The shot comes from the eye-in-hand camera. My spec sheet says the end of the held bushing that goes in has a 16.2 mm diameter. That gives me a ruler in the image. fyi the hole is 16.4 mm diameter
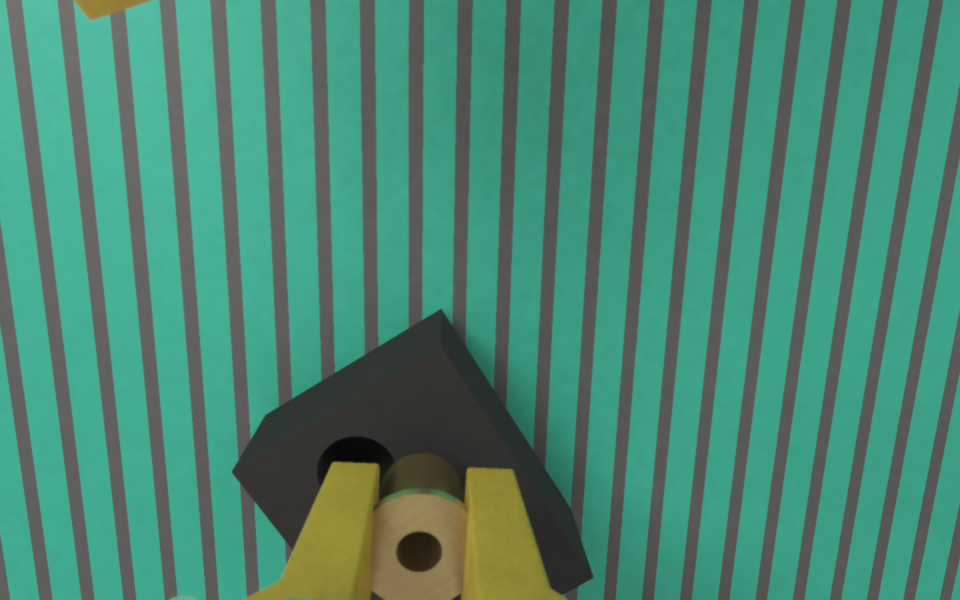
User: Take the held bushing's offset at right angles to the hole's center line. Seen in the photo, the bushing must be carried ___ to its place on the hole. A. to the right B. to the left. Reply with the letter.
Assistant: B
